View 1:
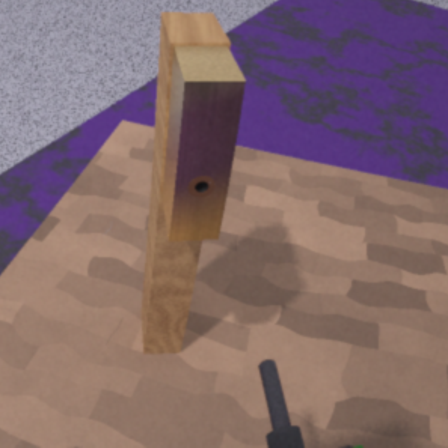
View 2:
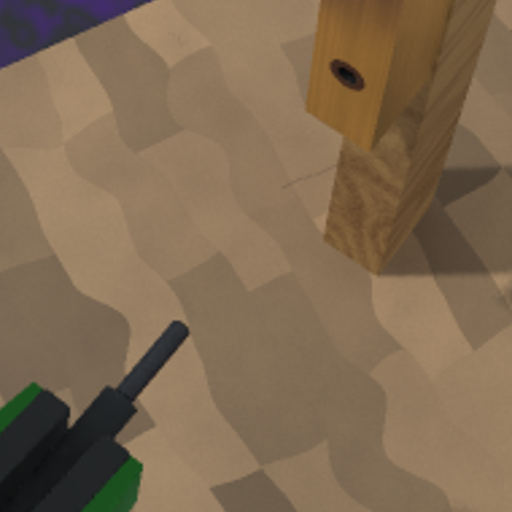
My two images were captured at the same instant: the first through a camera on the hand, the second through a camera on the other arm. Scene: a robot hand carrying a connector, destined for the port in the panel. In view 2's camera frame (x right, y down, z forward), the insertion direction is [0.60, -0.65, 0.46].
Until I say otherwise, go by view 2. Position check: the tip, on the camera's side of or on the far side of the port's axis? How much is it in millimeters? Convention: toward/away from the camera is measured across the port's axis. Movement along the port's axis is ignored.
0 mm

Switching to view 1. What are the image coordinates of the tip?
(266, 362)

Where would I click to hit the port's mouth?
(201, 186)

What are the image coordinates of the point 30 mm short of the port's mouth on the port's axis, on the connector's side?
(219, 259)

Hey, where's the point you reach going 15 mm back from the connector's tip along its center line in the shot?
(280, 420)

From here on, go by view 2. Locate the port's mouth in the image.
(347, 75)

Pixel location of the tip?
(183, 325)

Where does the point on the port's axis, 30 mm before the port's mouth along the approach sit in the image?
(257, 182)

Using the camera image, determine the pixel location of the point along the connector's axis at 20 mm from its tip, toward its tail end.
(114, 407)

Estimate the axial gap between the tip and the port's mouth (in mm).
61 mm

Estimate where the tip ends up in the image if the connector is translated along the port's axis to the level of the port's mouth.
(371, 96)

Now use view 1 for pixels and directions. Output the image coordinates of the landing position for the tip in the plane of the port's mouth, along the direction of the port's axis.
(220, 191)

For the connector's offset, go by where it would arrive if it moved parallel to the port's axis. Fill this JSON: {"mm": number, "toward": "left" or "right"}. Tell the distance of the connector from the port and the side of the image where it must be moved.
{"mm": 5, "toward": "left"}

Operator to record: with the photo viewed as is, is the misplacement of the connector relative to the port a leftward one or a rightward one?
Rightward
